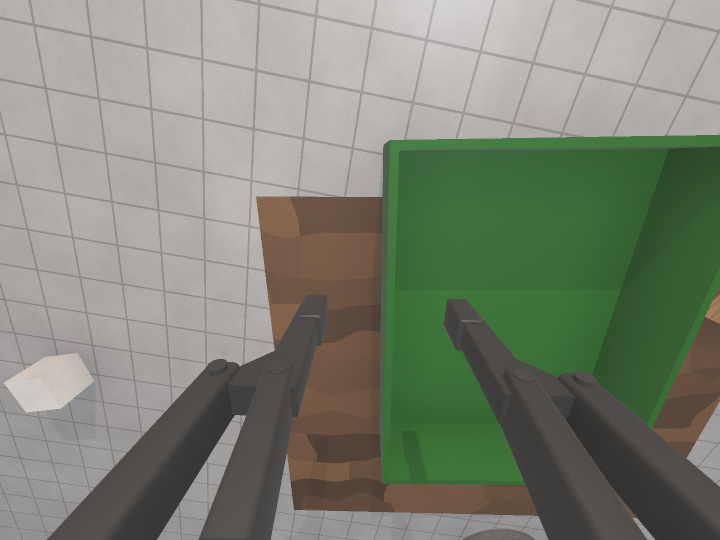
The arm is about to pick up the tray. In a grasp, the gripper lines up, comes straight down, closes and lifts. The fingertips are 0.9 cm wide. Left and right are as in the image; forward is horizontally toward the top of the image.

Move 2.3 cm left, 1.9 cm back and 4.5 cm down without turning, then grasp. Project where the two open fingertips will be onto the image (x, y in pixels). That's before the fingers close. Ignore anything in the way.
(298, 299) and (381, 302)

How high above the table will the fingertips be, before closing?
2.9 cm

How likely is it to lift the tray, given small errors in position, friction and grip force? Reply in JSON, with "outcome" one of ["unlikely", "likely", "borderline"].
{"outcome": "unlikely"}
